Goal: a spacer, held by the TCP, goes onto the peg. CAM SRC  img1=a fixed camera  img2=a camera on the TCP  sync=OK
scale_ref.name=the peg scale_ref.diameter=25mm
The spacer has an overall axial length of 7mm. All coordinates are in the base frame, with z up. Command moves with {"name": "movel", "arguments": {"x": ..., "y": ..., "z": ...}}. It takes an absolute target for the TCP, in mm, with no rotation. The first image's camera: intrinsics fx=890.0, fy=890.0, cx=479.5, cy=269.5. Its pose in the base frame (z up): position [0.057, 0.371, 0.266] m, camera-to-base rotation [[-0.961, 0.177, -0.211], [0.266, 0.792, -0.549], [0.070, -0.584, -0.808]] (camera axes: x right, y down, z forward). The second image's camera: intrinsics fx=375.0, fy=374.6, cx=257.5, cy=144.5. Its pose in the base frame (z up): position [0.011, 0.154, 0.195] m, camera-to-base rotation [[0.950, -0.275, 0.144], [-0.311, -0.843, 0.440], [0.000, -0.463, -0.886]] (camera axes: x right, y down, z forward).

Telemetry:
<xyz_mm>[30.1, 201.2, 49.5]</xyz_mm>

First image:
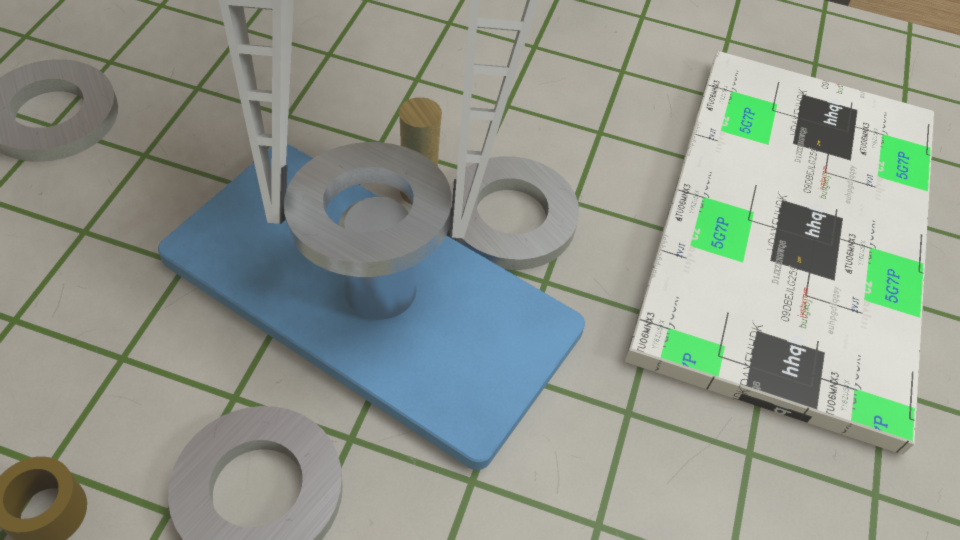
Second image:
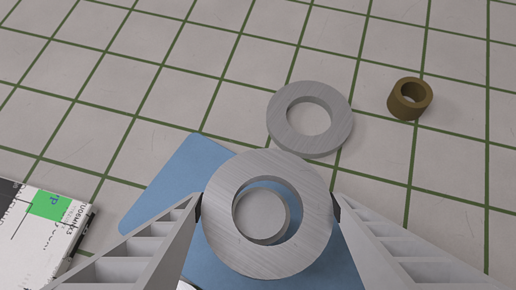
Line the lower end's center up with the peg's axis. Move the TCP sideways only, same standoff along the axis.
{"name": "movel", "arguments": {"x": 27.9, "y": 202.8, "z": 49.5}}

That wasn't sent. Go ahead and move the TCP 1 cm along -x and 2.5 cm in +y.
{"name": "movel", "arguments": {"x": 20.1, "y": 226.2, "z": 49.5}}
